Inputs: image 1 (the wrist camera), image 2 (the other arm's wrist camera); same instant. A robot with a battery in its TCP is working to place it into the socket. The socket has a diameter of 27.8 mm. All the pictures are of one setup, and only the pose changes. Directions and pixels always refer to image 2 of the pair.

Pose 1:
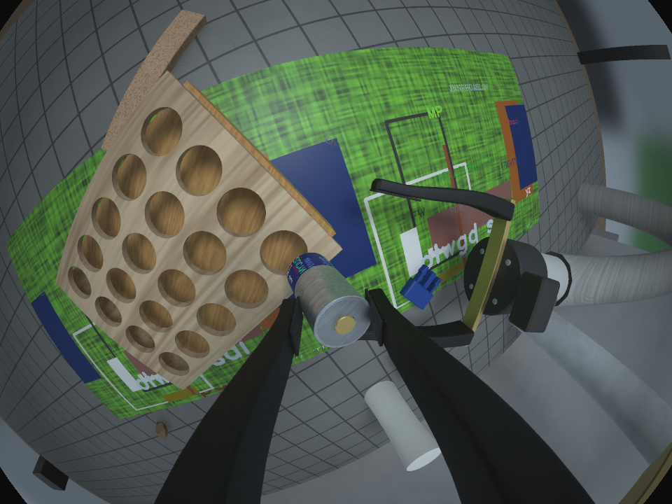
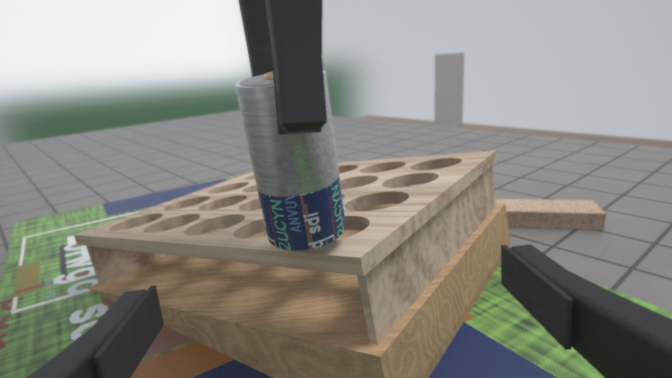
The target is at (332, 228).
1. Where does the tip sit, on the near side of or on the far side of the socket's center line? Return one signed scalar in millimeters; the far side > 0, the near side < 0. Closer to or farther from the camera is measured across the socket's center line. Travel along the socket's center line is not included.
-15
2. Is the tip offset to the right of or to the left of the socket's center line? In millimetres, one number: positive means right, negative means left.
-9
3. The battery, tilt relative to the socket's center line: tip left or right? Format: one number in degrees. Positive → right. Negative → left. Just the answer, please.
-2
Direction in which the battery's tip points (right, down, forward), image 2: [0.12, 0.91, 0.39]
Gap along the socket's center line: 6 mm

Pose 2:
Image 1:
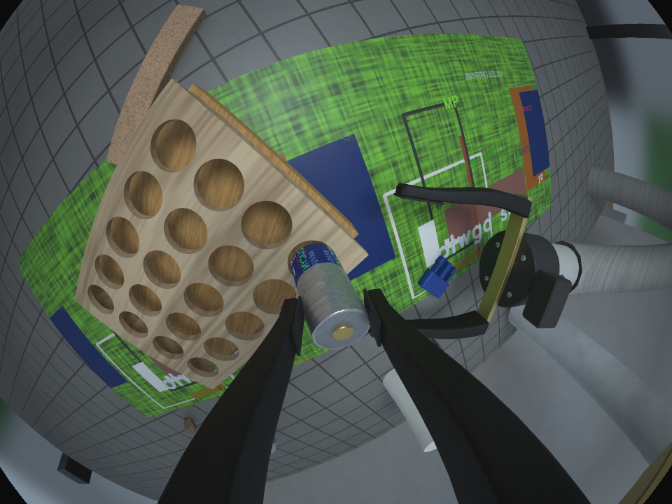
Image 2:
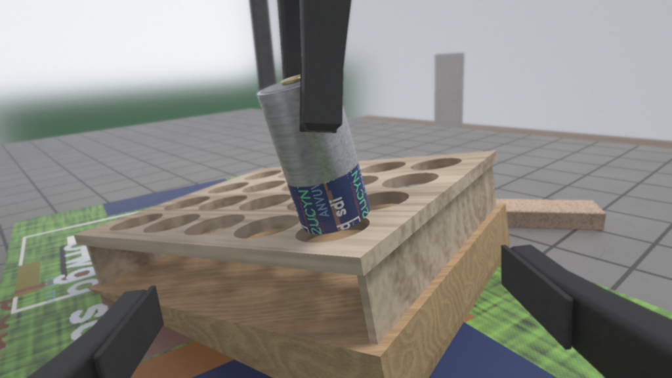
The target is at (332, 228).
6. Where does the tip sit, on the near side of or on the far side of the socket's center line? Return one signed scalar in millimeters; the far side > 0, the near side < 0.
-1
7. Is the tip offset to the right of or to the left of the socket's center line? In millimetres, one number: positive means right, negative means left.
+2
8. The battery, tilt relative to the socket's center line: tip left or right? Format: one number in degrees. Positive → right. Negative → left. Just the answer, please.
+5
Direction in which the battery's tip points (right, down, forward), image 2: [0.26, 0.90, 0.36]
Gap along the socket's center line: 4 mm

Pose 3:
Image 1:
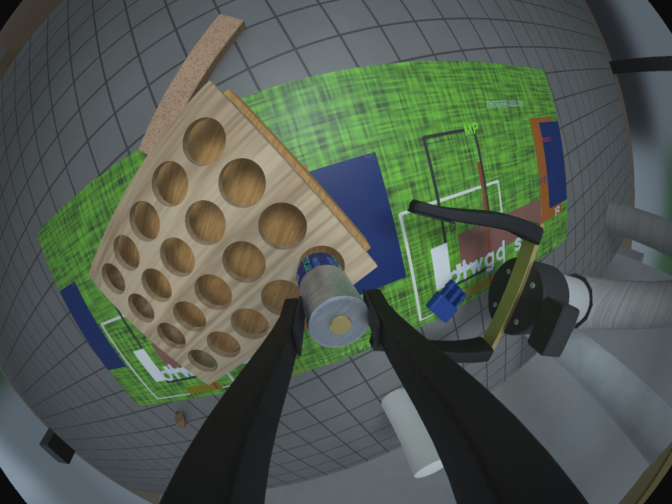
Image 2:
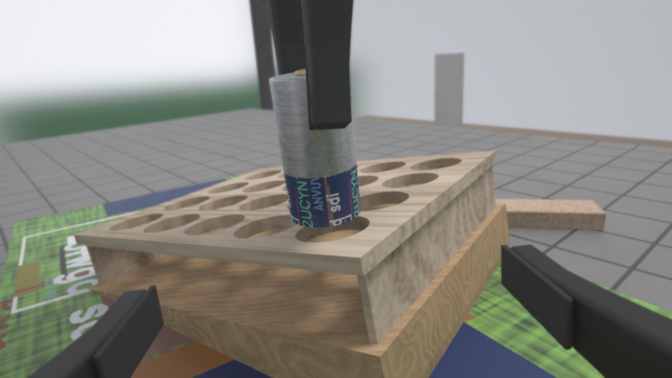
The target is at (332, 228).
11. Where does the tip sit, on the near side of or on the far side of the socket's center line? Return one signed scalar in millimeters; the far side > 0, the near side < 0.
+2
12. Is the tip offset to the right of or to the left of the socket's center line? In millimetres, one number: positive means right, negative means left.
-1
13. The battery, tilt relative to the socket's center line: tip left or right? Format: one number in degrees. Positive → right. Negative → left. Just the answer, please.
-4
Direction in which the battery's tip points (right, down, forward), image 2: [0.10, 0.93, 0.35]
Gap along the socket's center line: 6 mm

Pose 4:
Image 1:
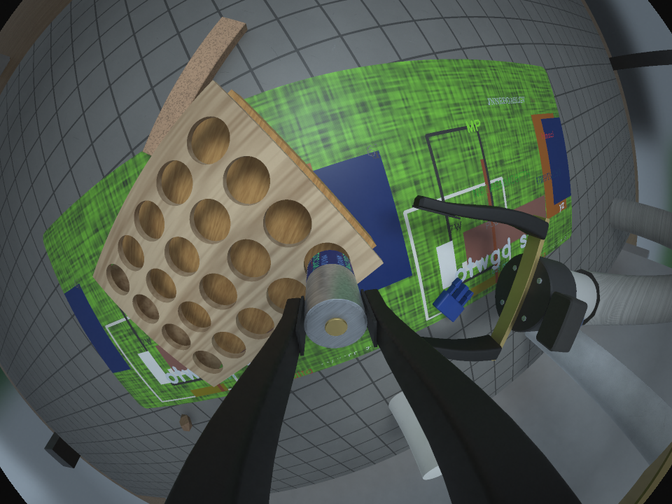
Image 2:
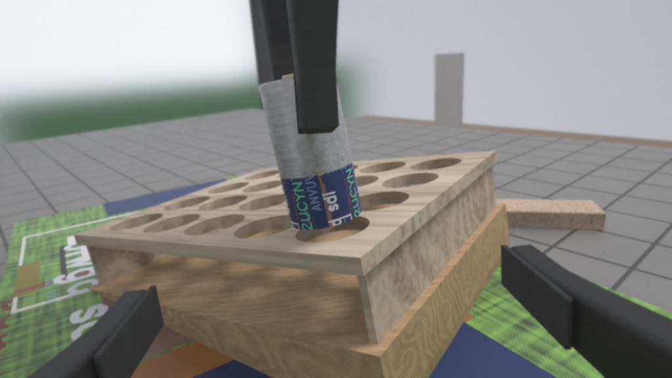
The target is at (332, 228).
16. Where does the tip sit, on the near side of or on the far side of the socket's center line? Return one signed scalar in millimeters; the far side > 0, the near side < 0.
-2
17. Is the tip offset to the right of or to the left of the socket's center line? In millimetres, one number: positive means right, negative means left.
-1
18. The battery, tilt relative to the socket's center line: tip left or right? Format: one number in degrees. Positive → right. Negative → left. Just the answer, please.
+1
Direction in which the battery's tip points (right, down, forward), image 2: [0.20, 0.95, 0.23]
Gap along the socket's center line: 5 mm
